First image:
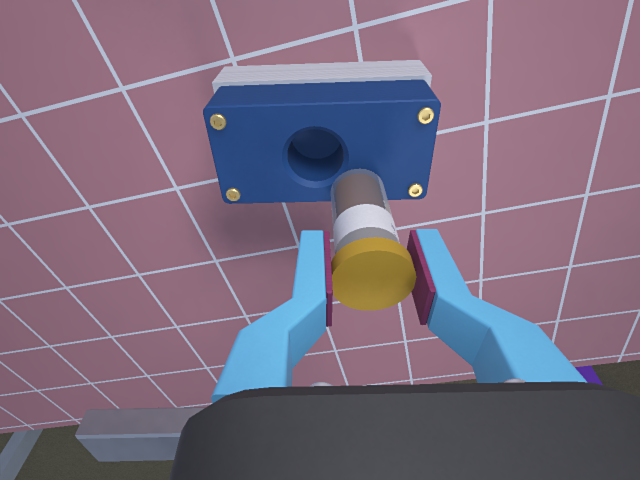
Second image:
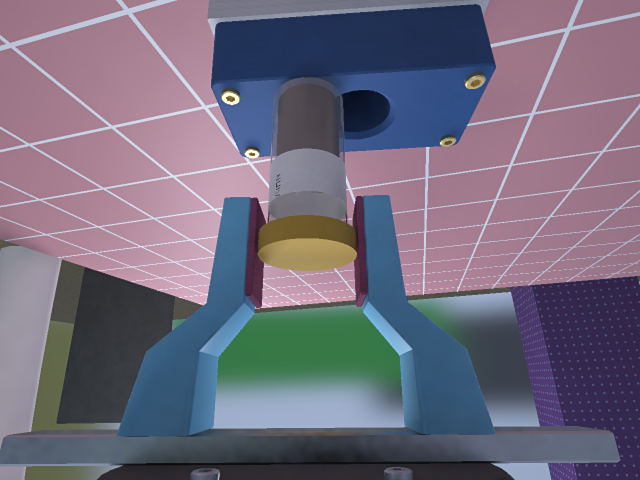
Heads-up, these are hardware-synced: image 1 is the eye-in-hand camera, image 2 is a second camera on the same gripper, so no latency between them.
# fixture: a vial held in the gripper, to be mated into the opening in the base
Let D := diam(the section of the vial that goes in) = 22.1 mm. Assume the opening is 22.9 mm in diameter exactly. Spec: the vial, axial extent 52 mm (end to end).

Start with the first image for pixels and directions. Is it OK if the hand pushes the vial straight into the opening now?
No. Move the vial 16.3 mm to the left and 14.1 mm toward the viewer. Then guide it straight in.
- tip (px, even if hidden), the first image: [357, 191]
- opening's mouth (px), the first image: [315, 158]
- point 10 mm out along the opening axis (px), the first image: [314, 170]
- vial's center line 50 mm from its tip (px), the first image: [372, 277]
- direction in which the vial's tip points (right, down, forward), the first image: [-0.02, -0.64, 0.77]
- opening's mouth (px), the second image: [358, 117]
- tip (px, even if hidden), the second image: [308, 101]
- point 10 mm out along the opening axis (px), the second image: [360, 141]
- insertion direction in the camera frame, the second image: [-0.04, -0.94, 0.35]
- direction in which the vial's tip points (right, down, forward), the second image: [-0.01, -0.93, 0.37]
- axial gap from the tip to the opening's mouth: 3.3 mm
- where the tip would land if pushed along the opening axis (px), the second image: [307, 93]
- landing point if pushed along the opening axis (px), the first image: [356, 187]
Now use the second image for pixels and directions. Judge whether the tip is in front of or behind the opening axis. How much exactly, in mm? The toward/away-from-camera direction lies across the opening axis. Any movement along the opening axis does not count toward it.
in front, 14.0 mm
